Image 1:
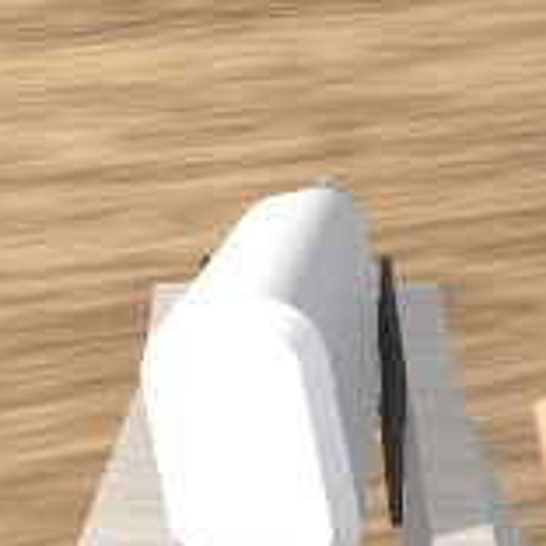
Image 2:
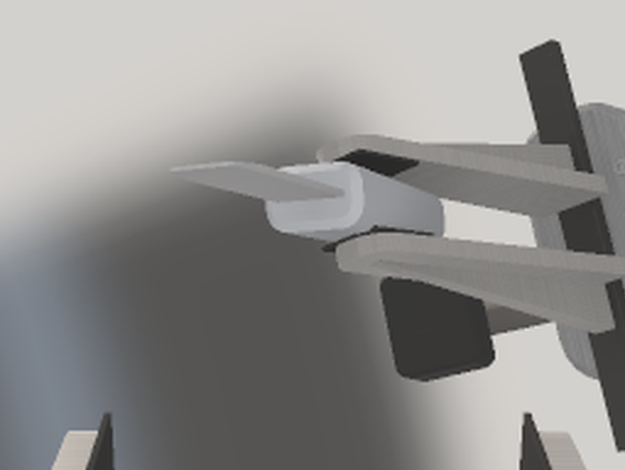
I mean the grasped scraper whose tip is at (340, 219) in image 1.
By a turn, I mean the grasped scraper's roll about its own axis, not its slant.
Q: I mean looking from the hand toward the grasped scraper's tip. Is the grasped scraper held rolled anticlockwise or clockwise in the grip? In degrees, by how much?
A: Anticlockwise, 11°
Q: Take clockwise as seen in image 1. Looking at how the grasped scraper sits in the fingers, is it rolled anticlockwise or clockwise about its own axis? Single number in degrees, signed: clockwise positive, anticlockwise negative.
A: -11
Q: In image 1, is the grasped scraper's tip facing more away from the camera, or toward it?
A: Away
